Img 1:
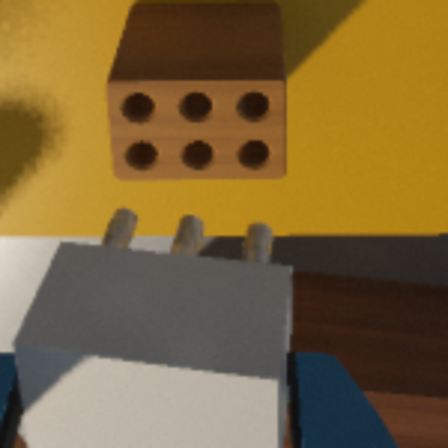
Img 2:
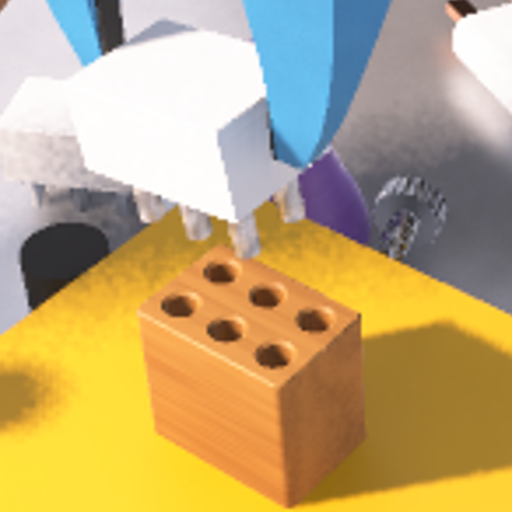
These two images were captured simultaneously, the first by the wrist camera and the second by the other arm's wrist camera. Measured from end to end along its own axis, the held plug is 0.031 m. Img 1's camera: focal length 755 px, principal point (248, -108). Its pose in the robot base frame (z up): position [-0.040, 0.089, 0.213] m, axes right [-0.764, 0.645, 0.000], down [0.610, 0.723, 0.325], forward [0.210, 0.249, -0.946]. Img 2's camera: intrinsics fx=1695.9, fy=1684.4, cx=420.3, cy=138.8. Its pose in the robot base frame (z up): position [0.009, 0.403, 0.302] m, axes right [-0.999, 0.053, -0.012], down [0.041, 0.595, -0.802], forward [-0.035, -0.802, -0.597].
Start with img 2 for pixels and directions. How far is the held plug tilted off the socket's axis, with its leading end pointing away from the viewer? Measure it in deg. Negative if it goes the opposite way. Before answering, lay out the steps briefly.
If it were straight, the held plug would be seen about 51° from end-on
It's seen about 56° from end-on
Its tail end leans 56 - 51 = 5° away from the viewer, so its leading end points toward the viewer
So: -5
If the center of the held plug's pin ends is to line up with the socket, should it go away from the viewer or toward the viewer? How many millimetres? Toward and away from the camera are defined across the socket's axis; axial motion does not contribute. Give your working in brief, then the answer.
Img 2: leading end at (222, 215), socket at (248, 311)
Img 1: leading end at (192, 252), socket at (197, 131)
Let g be the gap along the axis, d the offset away from img 2's camera, and s the offset to the right in img 2
s ≈ -3.0 mm
In img 2 it looks 18.0 mm out along the axis: 0.74 g + 0.67 d = 18.0
In img 1 it looks 20.4 mm out along the axis: 0.6 g - 0.49 d - 0.63 s = 20.4
Solving: g = 27.8 mm, d = -3.8 mm
So: Away, 3.8 mm
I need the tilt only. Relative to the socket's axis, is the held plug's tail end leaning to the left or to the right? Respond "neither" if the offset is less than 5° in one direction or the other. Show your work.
Leading end at (222, 215)
30 mm back along its center line: (187, 75)
If it were straight, that would be at (207, 80)
The difference has a component of 19.8 px to the left
At about 5.86 px/mm, that's 19.8 / 5.86 = 3.4 mm
Its tail end leans asin(3.4 / 30) = 7° that way, so its leading end points to the right
So: Left
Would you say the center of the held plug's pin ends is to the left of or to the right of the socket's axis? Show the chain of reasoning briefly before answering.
Leading end at (222, 215), socket at (248, 311)
Gap along the axis ≈ 27.8 mm
Pushed straight in, it lands at (234, 326)
Its miss has a component of 15.5 px to the left
Scale that way ≈ 5.22 px/mm
Offset = 15.5 / 5.22 = 3.0 mm
So: Left
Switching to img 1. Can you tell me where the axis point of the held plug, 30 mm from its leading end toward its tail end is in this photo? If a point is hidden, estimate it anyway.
(148, 420)
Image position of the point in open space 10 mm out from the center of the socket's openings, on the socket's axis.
(194, 162)
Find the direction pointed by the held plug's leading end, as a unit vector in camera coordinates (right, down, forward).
[0.14, -0.35, 0.93]
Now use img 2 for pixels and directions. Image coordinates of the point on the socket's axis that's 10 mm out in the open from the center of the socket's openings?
(244, 272)
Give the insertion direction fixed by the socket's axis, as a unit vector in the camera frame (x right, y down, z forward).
[0.01, 0.80, 0.60]
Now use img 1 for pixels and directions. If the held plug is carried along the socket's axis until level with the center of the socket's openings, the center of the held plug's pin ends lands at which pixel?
(201, 150)
